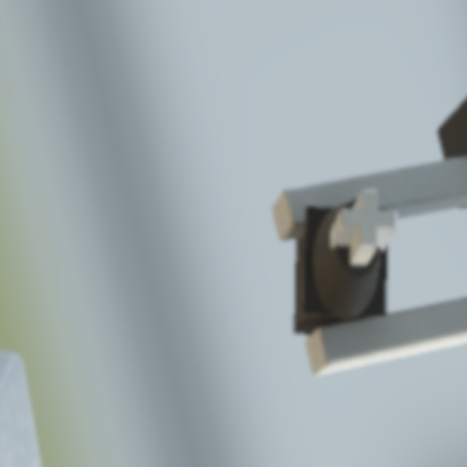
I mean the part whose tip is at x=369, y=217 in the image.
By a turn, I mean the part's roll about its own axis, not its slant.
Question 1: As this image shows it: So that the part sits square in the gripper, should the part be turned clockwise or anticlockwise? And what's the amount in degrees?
Anticlockwise, 15.0 degrees

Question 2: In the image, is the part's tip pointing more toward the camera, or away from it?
Toward
